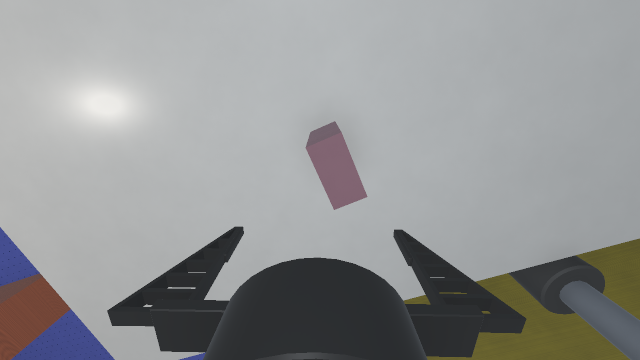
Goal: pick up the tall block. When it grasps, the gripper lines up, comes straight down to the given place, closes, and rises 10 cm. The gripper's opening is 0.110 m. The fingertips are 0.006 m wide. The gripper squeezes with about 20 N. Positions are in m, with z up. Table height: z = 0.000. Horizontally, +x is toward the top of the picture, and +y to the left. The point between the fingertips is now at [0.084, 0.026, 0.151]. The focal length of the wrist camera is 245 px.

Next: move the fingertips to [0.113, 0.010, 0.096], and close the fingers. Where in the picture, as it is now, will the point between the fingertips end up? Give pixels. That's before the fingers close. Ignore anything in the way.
[336, 172]

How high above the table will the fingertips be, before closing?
0.096 m

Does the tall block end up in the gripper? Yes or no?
Yes

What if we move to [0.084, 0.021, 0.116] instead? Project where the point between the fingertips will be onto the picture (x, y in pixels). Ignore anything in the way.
[324, 210]

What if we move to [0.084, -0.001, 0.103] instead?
[348, 204]
